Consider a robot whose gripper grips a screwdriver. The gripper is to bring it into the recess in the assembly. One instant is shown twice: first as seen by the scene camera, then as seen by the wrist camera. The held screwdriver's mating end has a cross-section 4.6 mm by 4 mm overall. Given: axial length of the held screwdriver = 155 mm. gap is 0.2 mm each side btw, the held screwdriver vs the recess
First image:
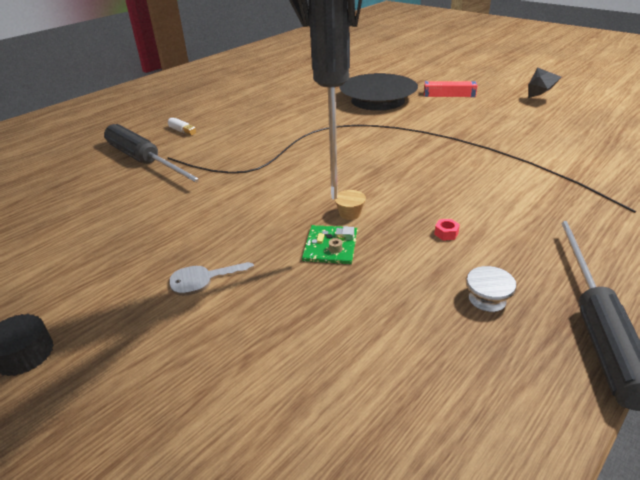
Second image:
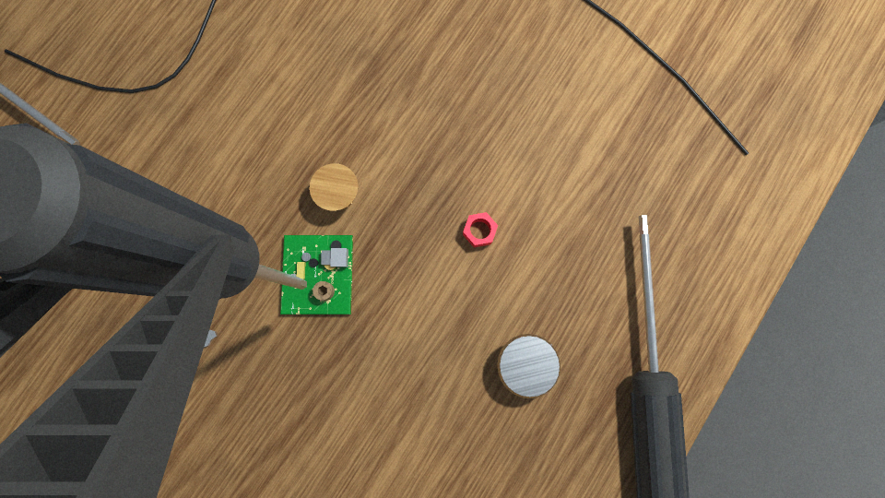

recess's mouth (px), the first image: (335, 242)
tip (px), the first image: (334, 198)
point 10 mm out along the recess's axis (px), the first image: (335, 230)
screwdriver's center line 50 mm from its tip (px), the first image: (332, 129)
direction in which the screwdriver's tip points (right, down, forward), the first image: [0.04, 0.81, 0.59]
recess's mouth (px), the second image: (322, 290)
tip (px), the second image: (302, 284)
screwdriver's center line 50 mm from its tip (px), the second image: (262, 272)
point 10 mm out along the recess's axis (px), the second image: (317, 289)
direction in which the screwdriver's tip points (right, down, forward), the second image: [0.00, 0.15, 0.99]
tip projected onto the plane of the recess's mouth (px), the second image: (322, 290)
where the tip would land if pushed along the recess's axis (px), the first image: (335, 242)
